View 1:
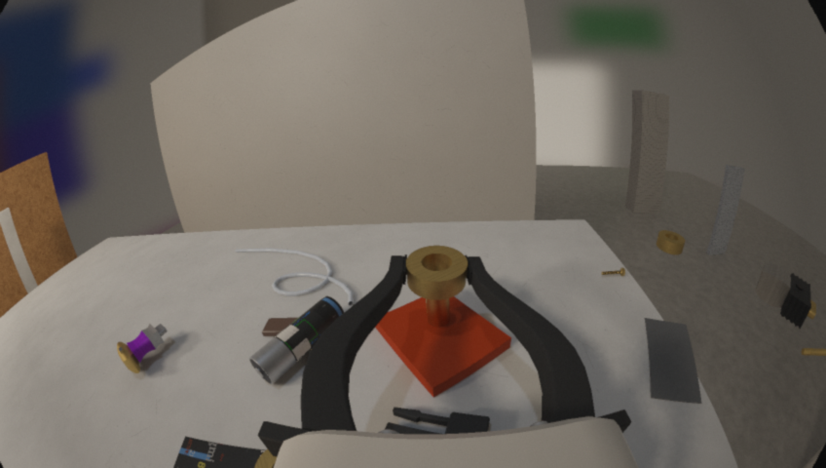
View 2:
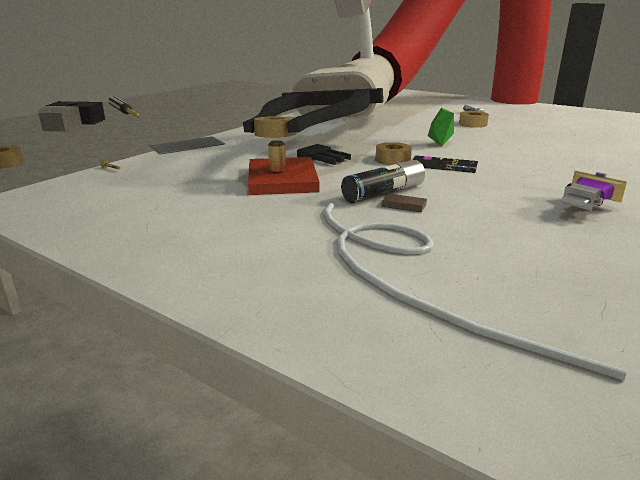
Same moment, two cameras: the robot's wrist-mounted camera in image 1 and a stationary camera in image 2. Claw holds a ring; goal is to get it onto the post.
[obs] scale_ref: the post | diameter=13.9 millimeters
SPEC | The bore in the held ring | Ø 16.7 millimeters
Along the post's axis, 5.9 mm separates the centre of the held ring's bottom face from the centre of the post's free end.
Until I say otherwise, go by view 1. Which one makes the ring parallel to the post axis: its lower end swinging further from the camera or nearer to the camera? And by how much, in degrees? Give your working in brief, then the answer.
Lower end at (436,280)
10 mm back along its center line: (436,266)
If it were straight, that would be at (435,265)
The difference has a component of 0.9 px nearer to the camera
At about 0.93 px/mm, that's 0.9 / 0.93 = 1.0 mm
Its back end leans asin(1.0 / 10) = 6° that way, so its lower end points further from the camera
Final answer: 6° nearer
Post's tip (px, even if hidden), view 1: (436,289)
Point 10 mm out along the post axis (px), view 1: (435,274)
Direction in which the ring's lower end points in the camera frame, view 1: [0.05, 0.86, 0.51]
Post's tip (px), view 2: (276,141)
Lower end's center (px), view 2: (275,134)
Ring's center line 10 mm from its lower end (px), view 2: (275,122)
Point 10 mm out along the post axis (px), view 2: (276,129)
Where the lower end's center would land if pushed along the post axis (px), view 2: (275,141)
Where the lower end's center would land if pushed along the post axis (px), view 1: (437,288)
